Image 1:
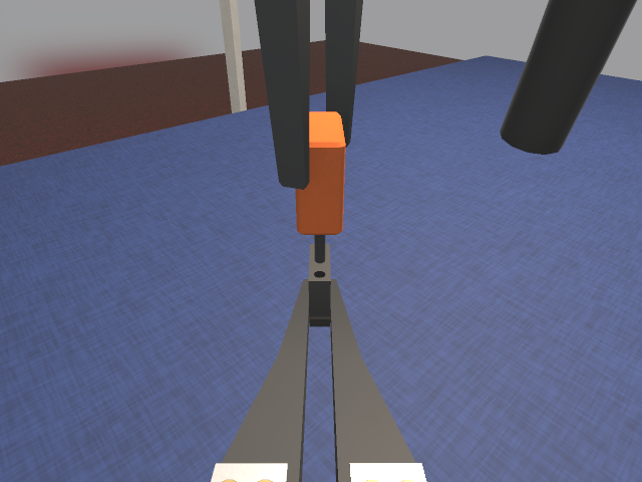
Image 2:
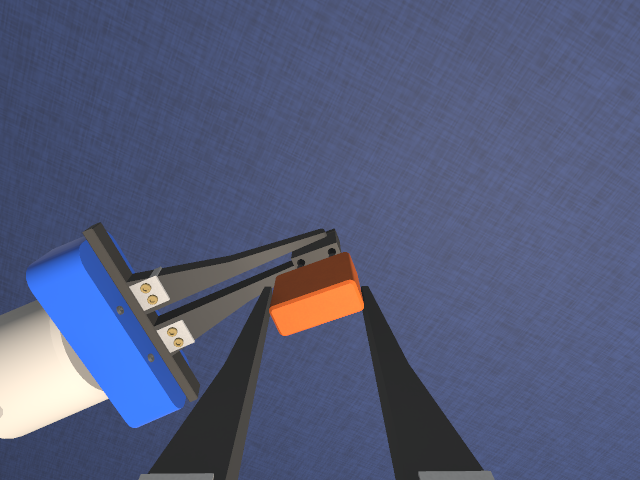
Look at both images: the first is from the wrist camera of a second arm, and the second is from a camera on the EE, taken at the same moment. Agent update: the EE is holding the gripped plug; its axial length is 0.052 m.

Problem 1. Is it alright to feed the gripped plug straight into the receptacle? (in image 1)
Yes. It's lined up and straight, so guide it straight in.

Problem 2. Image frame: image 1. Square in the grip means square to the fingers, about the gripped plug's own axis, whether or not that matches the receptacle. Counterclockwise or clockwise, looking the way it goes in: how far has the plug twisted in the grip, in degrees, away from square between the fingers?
counterclockwise, 21 degrees

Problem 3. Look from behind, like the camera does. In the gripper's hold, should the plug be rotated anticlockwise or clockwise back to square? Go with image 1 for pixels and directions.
It should be rotated clockwise by 21 degrees.
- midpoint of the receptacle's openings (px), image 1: (319, 261)
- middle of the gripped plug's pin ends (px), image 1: (319, 248)
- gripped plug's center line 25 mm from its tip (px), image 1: (319, 194)
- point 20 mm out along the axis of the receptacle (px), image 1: (319, 220)
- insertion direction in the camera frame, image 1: [0.00, 0.85, 0.52]
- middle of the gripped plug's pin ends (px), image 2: (316, 262)
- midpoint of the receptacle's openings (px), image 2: (316, 257)
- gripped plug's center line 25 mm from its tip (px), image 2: (316, 282)
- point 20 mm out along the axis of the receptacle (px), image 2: (316, 272)
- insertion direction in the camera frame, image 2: [-0.01, -0.36, 0.93]
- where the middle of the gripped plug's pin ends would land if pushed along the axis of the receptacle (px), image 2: (316, 257)
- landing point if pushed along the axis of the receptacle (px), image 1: (319, 261)
